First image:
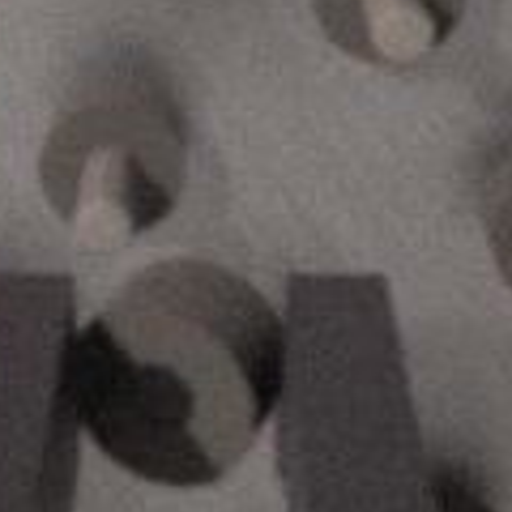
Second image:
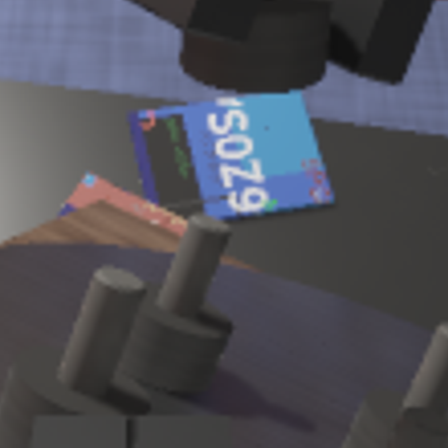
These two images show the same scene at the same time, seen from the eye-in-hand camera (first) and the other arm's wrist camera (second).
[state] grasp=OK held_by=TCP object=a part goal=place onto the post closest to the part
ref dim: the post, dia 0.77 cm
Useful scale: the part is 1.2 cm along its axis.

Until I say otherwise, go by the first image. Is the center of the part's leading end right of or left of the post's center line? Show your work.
Leading end at (200, 342), post at (103, 230)
Gap along the axis ≈ 32.6 mm
Pushed straight on, it lands at (202, 201)
Its miss has a component of 96.5 px right
Scale that way ≈ 7.64 px/mm
Offset = 96.5 / 7.64 = 12.6 mm
Final answer: right

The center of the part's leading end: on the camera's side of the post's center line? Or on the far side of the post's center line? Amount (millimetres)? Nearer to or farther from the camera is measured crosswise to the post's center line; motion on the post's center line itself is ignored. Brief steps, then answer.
The first image: leading end at (200, 342), post at (103, 230)
The second image: leading end at (253, 67), post at (122, 277)
Let g be the gap along the axis, d the offset away from the first image's camera, and s the offset to the right in the first image
s ≈ 12.6 mm
In the first image it looks 10.5 mm out along the axis: 0.49 g + 0.87 d - 0.06 s = 10.5
In the second image it looks 34.6 mm out along the axis: 0.95 g - 0.26 d + 0.19 s = 34.6
Solving: g = 32.4 mm, d = -5.3 mm
Final answer: 5.3 mm to the camera's side

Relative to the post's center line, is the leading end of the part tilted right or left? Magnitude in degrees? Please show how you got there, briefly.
Leading end at (200, 342)
10 mm back along its center line: (164, 390)
If it were straight, that would be at (199, 396)
The difference has a component of 35.6 px left
At about 9.73 px/mm, that's 35.6 / 9.73 = 3.7 mm
Its rear end leans asin(3.7 / 10) = 22° that way, so its leading end points right
Final answer: 22° right

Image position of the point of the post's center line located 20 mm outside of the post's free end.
(91, 313)

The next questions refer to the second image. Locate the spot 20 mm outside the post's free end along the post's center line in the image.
(170, 147)

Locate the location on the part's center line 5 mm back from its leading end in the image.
(254, 34)

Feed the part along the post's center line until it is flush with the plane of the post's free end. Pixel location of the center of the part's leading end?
(175, 270)
